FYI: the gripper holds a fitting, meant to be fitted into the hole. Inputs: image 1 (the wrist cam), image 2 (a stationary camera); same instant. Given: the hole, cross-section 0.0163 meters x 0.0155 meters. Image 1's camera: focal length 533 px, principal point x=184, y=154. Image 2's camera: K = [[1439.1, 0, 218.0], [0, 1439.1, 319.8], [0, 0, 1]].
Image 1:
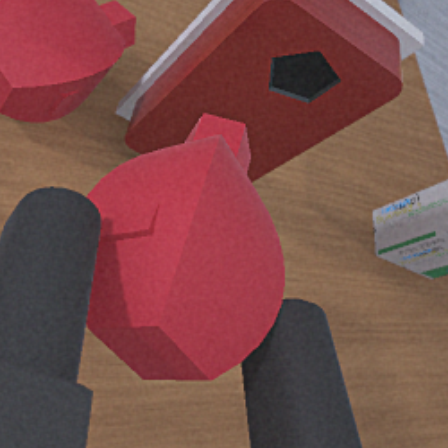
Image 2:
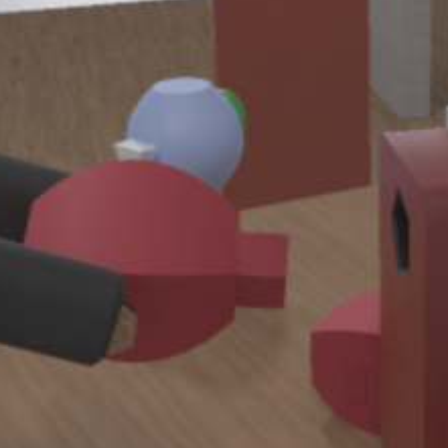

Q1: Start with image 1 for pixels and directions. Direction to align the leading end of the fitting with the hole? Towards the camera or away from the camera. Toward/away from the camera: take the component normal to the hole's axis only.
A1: towards
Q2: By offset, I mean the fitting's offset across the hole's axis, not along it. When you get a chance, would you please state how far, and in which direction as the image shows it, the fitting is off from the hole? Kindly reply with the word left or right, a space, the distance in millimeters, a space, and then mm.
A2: left 16.7 mm
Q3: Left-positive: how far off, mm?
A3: 16.7 mm
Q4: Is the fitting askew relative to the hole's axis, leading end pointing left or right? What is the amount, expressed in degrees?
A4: 4.2° right
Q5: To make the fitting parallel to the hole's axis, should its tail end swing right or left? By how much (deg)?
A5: 4.2° right
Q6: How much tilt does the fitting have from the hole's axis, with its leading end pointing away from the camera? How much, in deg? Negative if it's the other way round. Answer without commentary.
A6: +9.2
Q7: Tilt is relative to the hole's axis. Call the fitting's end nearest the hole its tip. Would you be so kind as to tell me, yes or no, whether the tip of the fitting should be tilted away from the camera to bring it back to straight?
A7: No
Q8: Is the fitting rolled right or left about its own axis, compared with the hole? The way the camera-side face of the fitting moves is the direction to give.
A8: right
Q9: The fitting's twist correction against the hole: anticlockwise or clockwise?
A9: The twist correction is anticlockwise.
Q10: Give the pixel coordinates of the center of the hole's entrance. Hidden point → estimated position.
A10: x=301, y=77
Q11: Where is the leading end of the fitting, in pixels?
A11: x=220, y=138
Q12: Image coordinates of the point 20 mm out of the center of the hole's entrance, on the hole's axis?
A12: x=295, y=141
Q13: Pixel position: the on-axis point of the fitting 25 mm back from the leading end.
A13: x=192, y=223
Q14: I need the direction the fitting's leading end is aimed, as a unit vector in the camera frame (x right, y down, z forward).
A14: [0.26, -0.68, 0.68]
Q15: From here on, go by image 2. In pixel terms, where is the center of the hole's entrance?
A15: x=400, y=234
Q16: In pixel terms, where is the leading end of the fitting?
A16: x=286, y=269
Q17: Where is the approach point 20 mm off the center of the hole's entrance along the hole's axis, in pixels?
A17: x=297, y=242
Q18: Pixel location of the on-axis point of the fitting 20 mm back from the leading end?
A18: x=188, y=264
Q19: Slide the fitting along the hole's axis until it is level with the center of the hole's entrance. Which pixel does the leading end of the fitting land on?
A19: x=387, y=261
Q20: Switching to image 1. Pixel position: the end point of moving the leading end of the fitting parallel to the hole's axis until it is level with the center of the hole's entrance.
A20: x=232, y=73
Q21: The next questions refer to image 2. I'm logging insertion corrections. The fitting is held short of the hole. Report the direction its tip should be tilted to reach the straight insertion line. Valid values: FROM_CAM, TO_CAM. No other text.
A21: FROM_CAM
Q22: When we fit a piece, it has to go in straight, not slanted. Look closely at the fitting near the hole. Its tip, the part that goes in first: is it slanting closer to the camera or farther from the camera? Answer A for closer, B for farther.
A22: A
